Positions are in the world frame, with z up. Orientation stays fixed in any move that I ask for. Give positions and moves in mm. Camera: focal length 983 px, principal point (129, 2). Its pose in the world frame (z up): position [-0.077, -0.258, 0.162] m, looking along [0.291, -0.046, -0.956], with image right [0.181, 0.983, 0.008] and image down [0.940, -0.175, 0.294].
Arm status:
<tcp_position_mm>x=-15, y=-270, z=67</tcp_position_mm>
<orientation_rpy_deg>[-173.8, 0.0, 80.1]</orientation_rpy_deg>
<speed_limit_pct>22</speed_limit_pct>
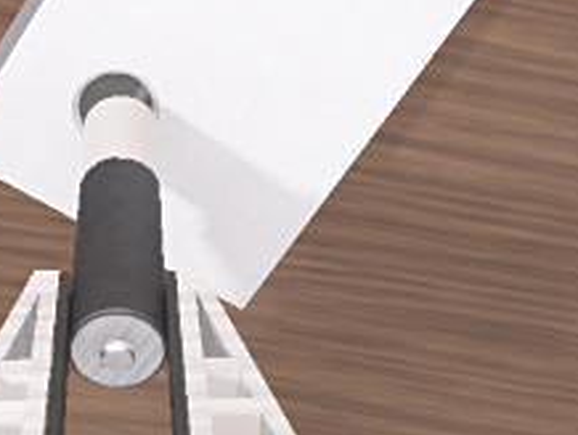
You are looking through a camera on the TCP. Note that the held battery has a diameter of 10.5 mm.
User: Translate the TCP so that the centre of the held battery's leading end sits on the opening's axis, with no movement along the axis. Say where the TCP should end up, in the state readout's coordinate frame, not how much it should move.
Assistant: x=-17, y=-270, z=67

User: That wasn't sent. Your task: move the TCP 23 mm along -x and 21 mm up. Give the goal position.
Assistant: x=-38, y=-270, z=88
